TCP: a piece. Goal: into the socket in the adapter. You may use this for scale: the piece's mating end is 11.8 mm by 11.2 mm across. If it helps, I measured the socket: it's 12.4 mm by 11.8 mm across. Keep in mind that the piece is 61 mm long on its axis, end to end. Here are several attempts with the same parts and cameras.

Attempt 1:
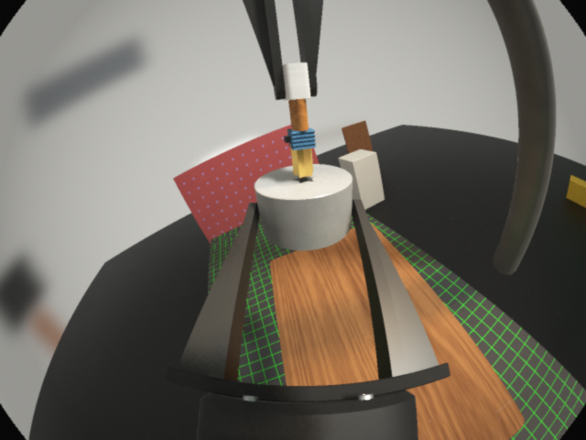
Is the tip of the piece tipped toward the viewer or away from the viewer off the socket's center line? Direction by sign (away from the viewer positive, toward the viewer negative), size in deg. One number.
0
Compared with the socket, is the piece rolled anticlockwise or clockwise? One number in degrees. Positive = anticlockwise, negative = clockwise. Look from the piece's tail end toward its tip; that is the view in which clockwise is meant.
0
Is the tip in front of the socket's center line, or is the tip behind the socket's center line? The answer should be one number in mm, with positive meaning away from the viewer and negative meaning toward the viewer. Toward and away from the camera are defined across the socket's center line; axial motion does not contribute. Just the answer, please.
0.0
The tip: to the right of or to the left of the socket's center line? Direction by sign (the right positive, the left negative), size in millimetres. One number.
0.0
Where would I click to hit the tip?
(304, 174)
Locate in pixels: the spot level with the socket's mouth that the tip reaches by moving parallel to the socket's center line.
(304, 179)

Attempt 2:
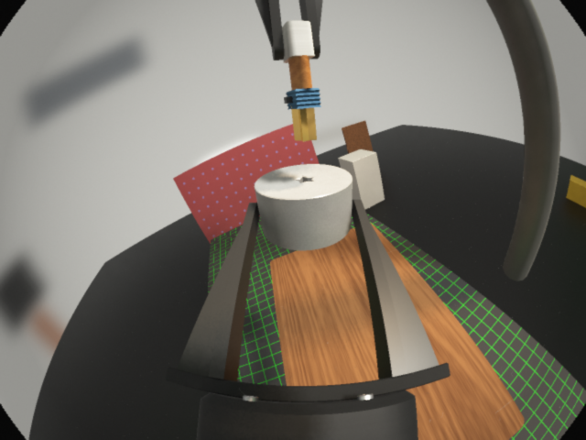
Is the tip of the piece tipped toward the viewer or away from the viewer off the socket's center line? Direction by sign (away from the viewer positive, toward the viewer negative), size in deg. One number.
0
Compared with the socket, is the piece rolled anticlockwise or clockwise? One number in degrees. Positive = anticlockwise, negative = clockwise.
7
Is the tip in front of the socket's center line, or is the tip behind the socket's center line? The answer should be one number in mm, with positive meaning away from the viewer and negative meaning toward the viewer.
-5.6
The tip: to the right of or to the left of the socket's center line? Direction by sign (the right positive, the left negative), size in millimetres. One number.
3.0
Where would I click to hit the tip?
(306, 139)
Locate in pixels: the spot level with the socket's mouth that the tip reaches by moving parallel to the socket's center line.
(310, 182)

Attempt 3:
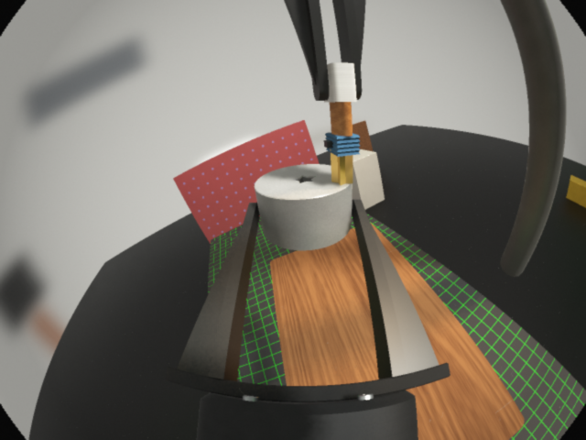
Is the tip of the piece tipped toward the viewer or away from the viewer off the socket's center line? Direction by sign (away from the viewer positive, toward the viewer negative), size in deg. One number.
0
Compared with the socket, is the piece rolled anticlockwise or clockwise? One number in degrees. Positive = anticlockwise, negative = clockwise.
2
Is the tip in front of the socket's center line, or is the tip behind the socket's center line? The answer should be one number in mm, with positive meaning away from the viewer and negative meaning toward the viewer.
-7.3
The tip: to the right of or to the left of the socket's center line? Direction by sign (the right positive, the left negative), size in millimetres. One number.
21.4
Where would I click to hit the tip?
(342, 181)
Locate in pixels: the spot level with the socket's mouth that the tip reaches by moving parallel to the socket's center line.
(342, 182)

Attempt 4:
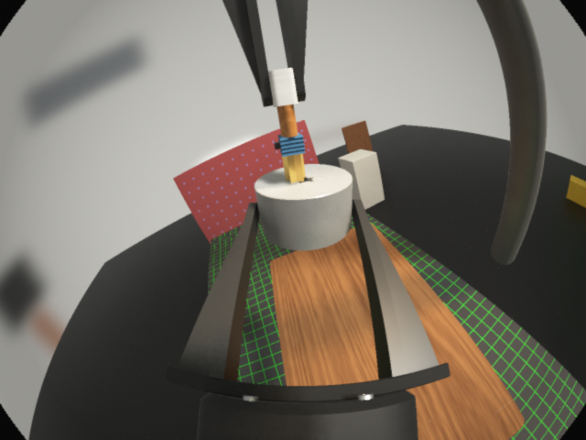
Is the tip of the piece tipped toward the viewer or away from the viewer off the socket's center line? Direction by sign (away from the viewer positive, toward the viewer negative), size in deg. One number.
0
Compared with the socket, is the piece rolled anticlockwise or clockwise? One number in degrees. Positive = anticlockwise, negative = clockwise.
-1
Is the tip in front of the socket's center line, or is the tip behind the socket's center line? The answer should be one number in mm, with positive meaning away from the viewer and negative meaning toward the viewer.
-0.9
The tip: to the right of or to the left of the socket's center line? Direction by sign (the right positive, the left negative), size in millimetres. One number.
-4.8
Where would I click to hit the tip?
(296, 179)
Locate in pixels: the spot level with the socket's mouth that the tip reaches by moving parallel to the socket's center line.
(296, 180)

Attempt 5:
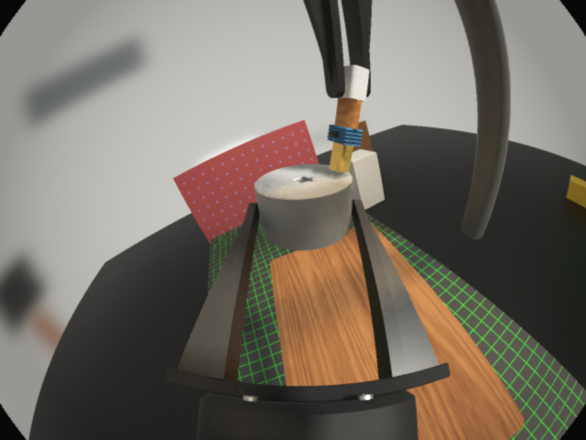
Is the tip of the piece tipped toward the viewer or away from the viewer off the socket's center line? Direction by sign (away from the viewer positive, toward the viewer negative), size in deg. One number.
-4
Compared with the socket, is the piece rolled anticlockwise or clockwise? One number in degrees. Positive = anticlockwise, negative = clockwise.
16
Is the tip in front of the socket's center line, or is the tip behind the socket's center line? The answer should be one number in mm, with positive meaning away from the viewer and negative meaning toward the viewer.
5.9
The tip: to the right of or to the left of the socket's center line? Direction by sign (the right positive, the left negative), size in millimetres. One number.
20.4
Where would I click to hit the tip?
(338, 170)
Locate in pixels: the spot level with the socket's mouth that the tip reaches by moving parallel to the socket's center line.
(339, 174)

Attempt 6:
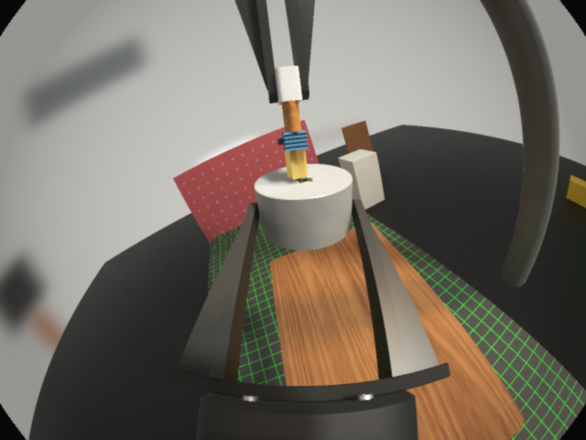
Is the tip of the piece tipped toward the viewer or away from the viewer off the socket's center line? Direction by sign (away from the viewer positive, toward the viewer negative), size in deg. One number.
-5
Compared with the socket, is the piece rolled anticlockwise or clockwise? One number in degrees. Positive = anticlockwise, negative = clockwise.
-2
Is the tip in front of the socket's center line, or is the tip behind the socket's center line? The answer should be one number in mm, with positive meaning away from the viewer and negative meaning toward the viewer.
-0.8
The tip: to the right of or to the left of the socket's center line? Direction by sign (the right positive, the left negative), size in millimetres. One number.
-3.6
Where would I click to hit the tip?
(298, 177)
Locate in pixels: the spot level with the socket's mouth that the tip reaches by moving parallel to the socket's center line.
(298, 180)

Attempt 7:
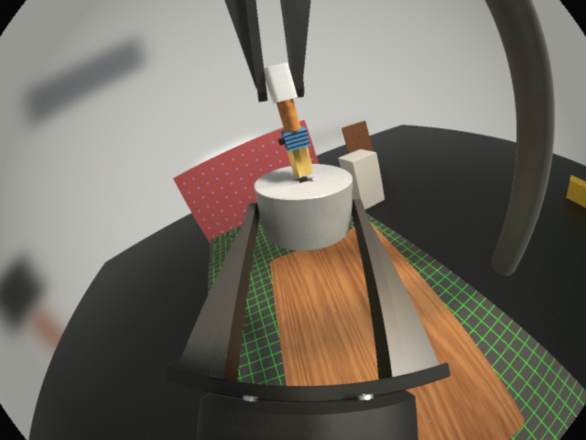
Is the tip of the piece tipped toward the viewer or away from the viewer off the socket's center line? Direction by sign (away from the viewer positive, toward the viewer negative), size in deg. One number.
1
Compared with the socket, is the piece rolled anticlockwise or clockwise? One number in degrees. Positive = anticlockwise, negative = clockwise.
0
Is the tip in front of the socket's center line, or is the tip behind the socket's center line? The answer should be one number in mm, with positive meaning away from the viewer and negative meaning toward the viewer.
0.0
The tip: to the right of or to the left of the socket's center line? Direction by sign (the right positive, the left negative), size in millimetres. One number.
0.0
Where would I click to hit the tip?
(304, 173)
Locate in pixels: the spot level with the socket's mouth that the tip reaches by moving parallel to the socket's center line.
(304, 179)

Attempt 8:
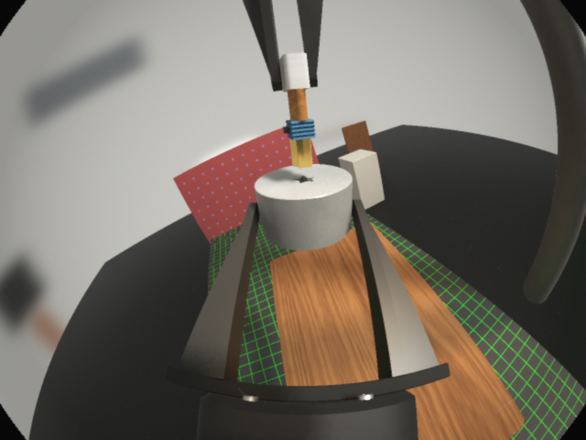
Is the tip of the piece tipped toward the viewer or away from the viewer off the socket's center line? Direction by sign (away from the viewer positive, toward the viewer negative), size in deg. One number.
0
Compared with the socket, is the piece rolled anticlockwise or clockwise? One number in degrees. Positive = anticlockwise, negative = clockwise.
2
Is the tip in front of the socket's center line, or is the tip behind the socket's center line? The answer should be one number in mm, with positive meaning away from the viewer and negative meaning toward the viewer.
-0.1
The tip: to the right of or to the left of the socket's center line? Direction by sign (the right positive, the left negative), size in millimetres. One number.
0.0
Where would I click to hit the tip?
(303, 165)
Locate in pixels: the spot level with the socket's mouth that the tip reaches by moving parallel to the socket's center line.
(304, 179)
